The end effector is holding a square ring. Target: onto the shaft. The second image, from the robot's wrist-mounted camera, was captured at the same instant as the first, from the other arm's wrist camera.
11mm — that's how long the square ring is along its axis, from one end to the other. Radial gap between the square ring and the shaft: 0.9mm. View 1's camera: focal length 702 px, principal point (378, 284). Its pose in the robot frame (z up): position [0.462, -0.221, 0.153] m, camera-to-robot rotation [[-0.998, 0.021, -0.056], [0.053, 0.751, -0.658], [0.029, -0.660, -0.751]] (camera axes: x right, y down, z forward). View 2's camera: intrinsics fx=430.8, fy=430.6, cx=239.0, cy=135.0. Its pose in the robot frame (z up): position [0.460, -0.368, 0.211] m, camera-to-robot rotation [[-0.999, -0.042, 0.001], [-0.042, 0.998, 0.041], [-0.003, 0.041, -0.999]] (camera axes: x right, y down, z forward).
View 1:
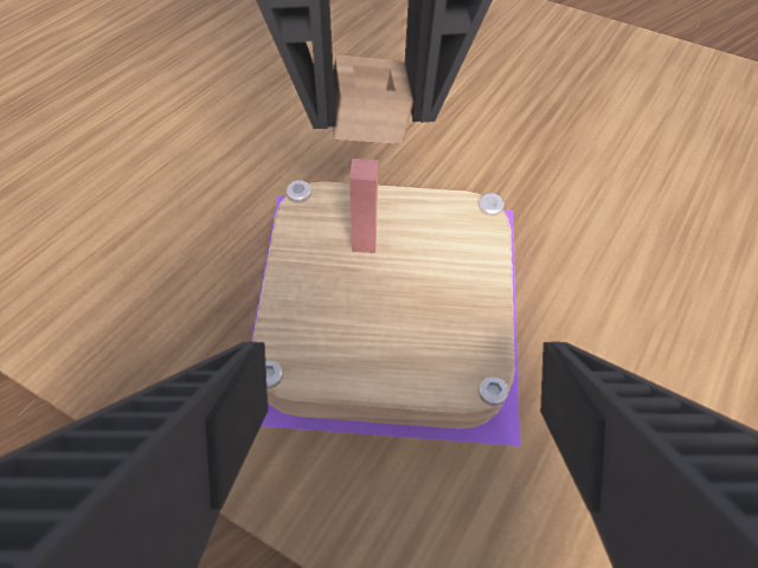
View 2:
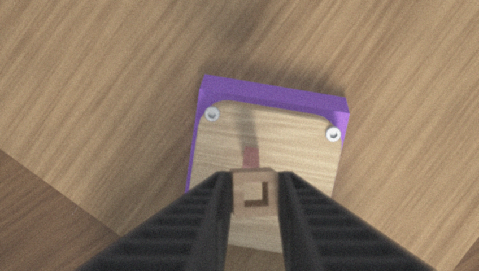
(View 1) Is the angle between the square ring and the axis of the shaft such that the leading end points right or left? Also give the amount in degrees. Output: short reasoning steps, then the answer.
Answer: Leading end at (365, 121)
10 mm back along its center line: (373, 80)
If it were straight, that would be at (365, 85)
The difference has a component of 8.0 px right
At about 5.04 px/mm, that's 8.0 / 5.04 = 1.6 mm
Its rear end leans asin(1.6 / 10) = 9° that way, so its leading end points left
Final answer: 9 deg left
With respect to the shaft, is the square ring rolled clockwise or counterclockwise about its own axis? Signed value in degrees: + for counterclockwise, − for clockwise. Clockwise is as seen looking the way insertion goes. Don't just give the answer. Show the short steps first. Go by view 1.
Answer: Across its leading end, its midline runs from (331, 119) to (398, 124)
Matched to the shaft, that would run from (331, 115) to (398, 127)
So it's rolled about 10° counterclockwise
Final answer: 10
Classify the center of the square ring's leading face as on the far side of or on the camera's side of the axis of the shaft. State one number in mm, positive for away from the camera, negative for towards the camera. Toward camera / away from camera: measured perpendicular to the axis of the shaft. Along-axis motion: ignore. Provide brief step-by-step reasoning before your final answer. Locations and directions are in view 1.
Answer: View 1: leading end at (365, 121), shaft at (364, 169)
View 2: leading end at (250, 188), shaft at (250, 174)
Let g be the gap along the axis, d the offset away from view 1's camera, and s the offset to the right in view 1
s ≈ 0.3 mm
In view 1 it looks 9.9 mm out along the axis: 0.65 g + 0.76 d = 9.9
In view 2 it looks 4.8 mm out along the axis: 0.31 g - 0.95 d + 0.05 s = 4.8
Solving: g = 15.3 mm, d = 0.0 mm
Final answer: 0.0
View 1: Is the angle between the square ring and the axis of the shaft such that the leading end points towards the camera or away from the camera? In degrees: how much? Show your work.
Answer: If it were straight, the square ring would be seen about 44° from end-on
It's seen about 55° from end-on
Its rear end leans 55 - 44 = 11° away from the camera, so its leading end points towards the camera
Final answer: 11 deg towards
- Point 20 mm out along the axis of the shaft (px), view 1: (363, 105)
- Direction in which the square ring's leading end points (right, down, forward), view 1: [-0.17, 0.65, 0.74]
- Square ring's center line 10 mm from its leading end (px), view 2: (255, 194)
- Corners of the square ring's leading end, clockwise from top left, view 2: (229, 168), (271, 166), (271, 208), (230, 210)
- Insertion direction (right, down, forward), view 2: [0.03, -0.22, 0.98]
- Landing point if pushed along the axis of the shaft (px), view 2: (250, 174)
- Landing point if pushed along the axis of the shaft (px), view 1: (365, 169)
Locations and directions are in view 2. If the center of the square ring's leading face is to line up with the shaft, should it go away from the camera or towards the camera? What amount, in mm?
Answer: 0.1 mm towards
